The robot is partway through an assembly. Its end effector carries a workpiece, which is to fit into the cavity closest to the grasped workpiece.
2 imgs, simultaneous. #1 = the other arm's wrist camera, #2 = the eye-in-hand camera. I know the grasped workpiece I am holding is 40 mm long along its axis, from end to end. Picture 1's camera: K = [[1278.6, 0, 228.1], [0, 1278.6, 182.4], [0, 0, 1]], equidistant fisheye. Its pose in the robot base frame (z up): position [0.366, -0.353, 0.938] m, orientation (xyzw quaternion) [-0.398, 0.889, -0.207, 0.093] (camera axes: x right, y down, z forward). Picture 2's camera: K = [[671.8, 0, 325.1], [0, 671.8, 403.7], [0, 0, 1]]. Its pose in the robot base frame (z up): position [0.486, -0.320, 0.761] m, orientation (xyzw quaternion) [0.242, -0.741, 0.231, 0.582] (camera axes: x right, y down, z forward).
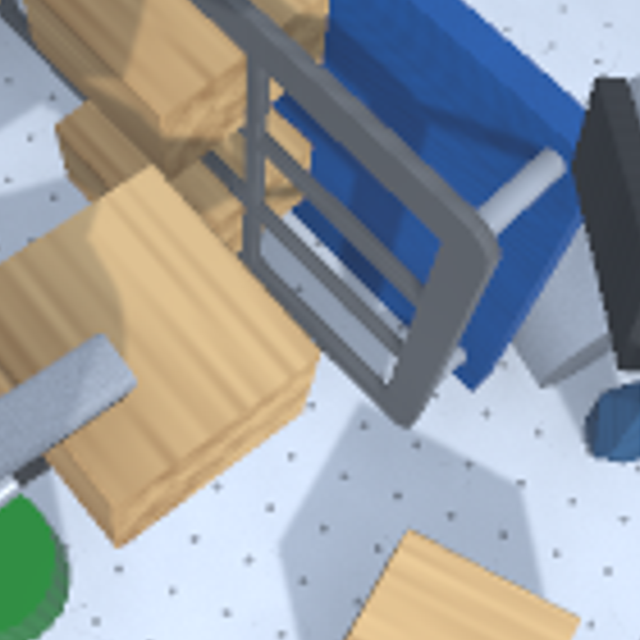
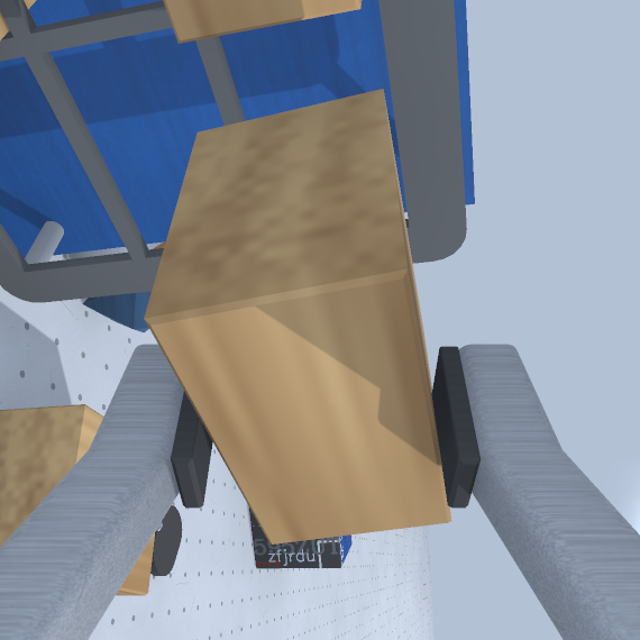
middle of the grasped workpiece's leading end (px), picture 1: [231, 289]
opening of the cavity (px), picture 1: [341, 187]
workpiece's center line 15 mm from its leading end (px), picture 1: [160, 339]
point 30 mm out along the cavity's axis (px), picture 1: [213, 293]
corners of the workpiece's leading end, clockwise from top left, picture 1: [156, 166], [321, 349], [303, 407], [155, 238]
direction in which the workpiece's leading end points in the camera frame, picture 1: [0.77, -0.52, 0.36]
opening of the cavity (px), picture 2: [320, 135]
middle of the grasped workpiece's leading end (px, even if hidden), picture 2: [324, 241]
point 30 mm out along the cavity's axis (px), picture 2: [301, 238]
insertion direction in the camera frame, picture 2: [0.09, -0.78, 0.62]
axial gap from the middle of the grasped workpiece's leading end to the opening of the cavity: 28.1 mm
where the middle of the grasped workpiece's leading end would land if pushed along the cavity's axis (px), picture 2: [338, 145]
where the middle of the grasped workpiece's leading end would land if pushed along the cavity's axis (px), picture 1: [352, 188]

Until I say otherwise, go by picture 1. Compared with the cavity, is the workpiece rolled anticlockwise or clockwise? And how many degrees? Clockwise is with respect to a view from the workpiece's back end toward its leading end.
1° anticlockwise

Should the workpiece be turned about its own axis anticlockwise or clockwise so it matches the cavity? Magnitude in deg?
1° clockwise

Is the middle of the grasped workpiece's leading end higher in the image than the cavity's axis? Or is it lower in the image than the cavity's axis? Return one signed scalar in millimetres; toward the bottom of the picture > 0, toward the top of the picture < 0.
1.5

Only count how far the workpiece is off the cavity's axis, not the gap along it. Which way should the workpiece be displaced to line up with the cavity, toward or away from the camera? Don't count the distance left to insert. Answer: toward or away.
away

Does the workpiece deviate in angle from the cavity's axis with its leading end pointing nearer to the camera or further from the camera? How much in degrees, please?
5° further

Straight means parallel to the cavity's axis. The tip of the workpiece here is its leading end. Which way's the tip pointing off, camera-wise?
Away from the camera.

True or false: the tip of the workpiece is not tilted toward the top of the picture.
True

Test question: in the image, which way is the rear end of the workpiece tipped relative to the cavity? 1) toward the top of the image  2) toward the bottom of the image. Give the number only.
1

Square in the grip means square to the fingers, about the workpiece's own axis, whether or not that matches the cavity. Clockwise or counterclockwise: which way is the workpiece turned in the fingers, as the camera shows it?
counterclockwise

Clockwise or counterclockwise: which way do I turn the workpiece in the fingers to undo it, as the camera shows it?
clockwise
